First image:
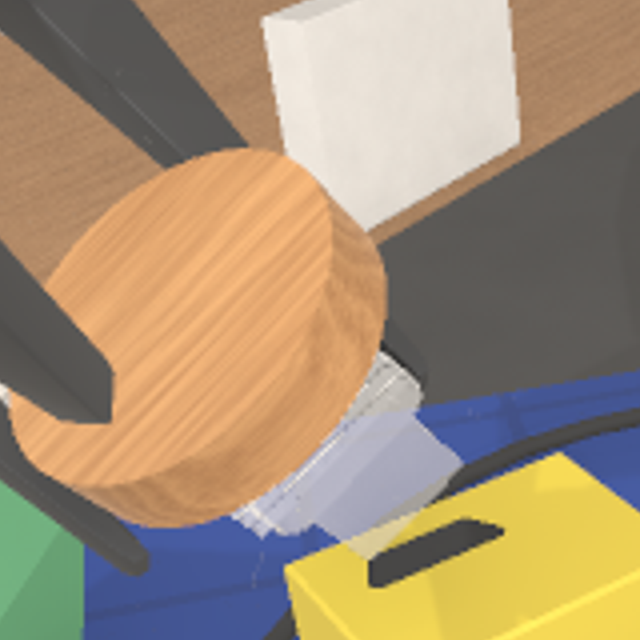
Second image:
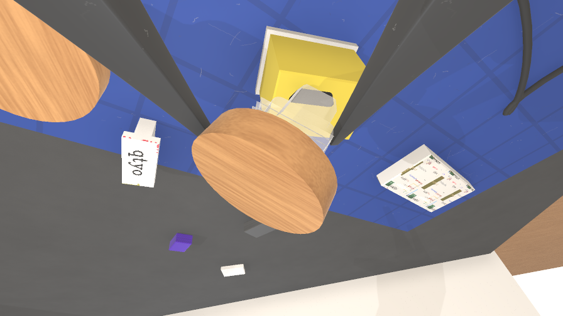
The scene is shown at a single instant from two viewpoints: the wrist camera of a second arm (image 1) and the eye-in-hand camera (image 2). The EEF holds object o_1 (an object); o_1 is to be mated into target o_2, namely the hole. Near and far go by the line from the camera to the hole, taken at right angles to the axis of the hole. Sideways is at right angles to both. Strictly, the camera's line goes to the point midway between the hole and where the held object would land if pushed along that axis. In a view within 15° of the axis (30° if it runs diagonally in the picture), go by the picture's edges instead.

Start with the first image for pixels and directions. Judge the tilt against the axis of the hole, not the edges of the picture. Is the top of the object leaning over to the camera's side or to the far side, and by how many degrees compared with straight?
To the camera's side, 24.0 degrees.
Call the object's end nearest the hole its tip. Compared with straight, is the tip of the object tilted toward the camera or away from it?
The tip is tilted 24.0° away from the camera.
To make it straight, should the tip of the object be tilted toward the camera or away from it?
The tip should be tilted 24.0° toward the camera.
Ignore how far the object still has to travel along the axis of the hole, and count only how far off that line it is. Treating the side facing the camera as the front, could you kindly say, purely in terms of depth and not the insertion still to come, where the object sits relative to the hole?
Behind it
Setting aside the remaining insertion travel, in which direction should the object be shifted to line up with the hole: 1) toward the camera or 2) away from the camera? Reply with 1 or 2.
1
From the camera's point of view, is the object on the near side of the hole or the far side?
The far side.
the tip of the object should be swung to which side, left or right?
left
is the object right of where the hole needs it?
no
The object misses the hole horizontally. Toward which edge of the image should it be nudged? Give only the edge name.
right
